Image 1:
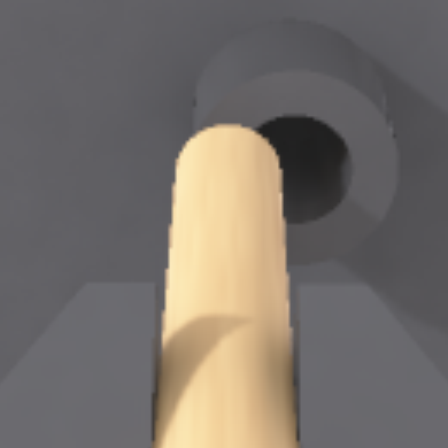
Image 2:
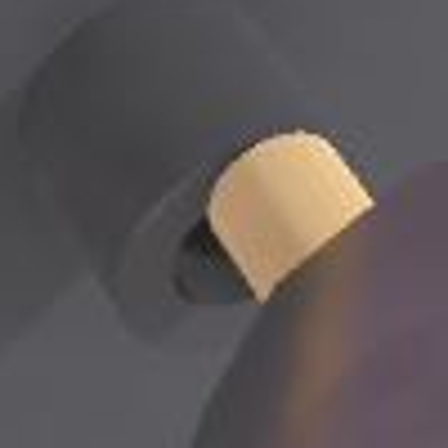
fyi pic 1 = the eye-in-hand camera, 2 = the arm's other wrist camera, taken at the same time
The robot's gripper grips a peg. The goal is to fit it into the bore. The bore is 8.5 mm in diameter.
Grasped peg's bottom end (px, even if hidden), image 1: (228, 170)
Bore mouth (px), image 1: (294, 170)
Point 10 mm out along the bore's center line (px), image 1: (298, 221)
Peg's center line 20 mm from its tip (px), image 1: (227, 280)
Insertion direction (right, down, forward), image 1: [0.00, -0.48, 0.88]
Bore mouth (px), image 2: (243, 247)
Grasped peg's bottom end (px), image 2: (267, 180)
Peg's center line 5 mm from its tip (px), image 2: (310, 242)
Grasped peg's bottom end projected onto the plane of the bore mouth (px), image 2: (266, 178)
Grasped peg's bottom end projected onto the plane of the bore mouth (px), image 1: (228, 170)
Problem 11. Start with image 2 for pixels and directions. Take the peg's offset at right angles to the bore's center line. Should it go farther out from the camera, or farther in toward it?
Farther out from the camera, 3.7 mm.
